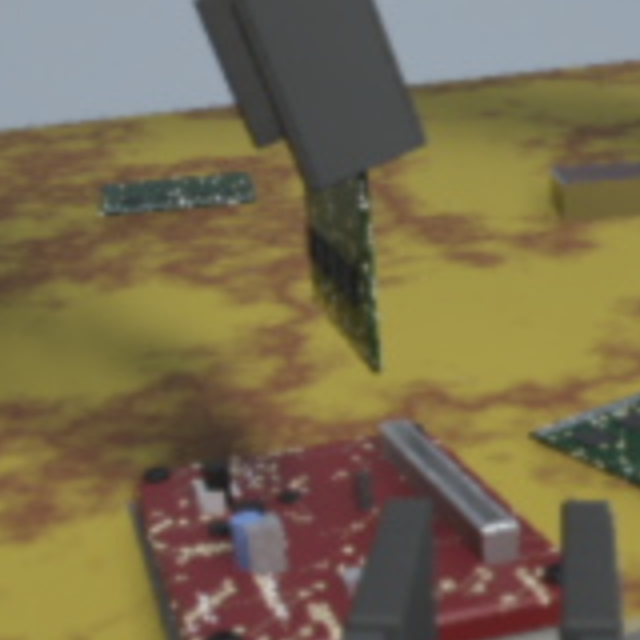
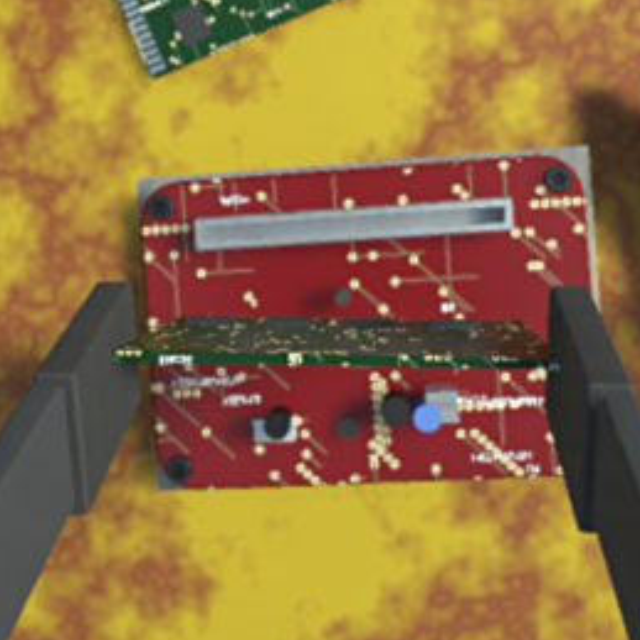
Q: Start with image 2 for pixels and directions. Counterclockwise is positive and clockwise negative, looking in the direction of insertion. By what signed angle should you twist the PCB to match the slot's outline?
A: +4°
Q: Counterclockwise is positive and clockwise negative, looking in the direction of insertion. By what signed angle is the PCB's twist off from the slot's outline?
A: -4°
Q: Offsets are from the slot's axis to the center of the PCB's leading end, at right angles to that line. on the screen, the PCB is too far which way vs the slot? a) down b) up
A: a
